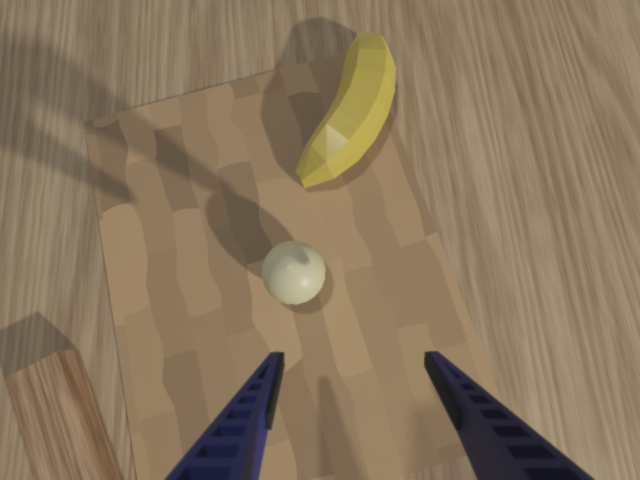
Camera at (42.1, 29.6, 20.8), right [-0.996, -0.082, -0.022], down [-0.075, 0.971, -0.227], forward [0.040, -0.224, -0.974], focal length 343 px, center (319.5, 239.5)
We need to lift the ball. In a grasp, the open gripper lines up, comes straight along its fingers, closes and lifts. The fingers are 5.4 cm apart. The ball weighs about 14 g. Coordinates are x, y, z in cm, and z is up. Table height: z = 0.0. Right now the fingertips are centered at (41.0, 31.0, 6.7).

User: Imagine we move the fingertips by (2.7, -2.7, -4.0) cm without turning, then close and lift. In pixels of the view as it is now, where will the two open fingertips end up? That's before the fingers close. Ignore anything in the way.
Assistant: (248, 292) and (351, 291)

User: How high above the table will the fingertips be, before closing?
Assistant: 2.7 cm

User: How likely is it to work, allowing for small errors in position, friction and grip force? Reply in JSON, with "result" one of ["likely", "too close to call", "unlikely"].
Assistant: {"result": "unlikely"}

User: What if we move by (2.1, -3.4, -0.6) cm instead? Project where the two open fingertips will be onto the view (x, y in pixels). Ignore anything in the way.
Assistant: (247, 270) and (372, 269)

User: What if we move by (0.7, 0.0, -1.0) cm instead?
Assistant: (271, 354) and (400, 354)

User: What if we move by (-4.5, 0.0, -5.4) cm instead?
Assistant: (379, 355) and (480, 354)

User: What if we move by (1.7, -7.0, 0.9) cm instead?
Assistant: (259, 180) and (390, 178)

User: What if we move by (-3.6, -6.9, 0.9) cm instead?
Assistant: (389, 190) and (524, 189)

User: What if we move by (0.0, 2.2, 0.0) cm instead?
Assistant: (278, 419) and (423, 419)

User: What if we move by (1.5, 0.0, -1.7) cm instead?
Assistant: (256, 351) and (379, 351)

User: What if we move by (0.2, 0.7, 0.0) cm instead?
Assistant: (278, 377) and (419, 377)
